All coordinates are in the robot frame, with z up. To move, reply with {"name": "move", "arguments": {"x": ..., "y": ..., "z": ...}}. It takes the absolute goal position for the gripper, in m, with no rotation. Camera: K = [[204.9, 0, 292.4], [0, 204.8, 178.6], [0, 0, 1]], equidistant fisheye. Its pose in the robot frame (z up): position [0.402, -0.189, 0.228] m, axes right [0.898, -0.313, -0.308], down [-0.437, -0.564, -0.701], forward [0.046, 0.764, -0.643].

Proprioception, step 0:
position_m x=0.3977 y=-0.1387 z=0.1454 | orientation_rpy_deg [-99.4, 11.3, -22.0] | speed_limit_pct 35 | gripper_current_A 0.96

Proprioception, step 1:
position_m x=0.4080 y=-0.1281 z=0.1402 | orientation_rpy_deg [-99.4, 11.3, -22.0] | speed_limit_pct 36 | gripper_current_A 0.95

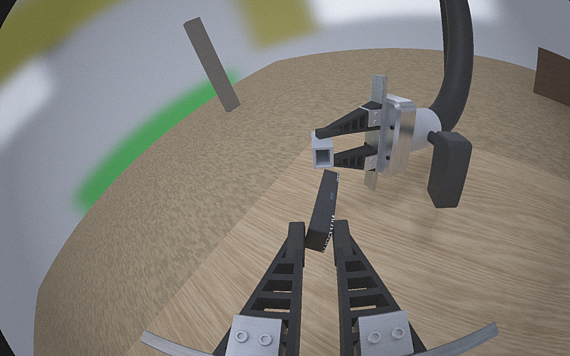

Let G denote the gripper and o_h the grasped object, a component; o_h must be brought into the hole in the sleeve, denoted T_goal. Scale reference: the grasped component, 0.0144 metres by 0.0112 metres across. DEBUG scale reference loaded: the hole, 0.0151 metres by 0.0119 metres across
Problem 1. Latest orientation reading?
[-99.4, 11.3, -22.0]
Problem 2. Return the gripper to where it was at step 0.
{"name": "move", "arguments": {"x": 0.3977, "y": -0.1387, "z": 0.1454}}
